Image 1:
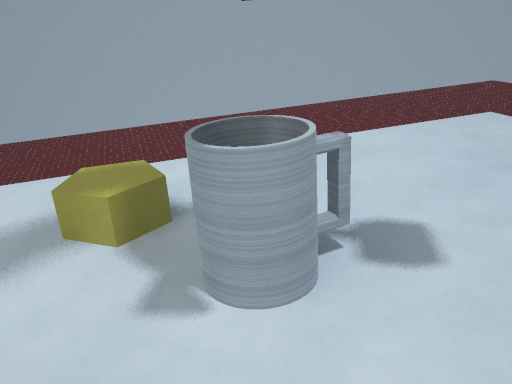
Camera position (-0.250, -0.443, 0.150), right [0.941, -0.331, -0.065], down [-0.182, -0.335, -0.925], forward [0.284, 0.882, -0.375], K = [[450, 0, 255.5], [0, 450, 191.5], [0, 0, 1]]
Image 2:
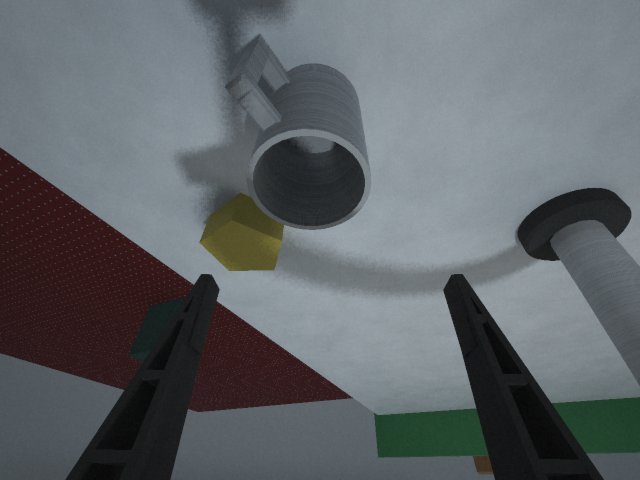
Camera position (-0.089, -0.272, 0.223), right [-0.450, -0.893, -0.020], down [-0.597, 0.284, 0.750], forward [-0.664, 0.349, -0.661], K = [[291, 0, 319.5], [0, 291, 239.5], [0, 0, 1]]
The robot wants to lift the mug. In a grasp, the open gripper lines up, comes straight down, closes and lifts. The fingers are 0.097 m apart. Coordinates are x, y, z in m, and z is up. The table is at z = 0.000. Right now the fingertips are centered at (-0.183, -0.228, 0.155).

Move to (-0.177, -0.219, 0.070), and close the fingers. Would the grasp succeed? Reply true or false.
true

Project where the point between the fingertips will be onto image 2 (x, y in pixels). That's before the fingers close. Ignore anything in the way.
(312, 163)

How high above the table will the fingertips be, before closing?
0.070 m

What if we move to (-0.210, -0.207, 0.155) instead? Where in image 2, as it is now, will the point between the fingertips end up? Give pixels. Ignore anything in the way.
(315, 319)

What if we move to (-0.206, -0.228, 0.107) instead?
(346, 232)

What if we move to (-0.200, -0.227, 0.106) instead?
(340, 224)

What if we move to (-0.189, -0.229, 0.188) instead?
(339, 369)

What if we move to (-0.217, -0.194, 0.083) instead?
(306, 231)

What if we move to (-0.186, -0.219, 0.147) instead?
(314, 276)

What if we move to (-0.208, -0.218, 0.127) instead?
(332, 266)

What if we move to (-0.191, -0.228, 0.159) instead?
(338, 299)
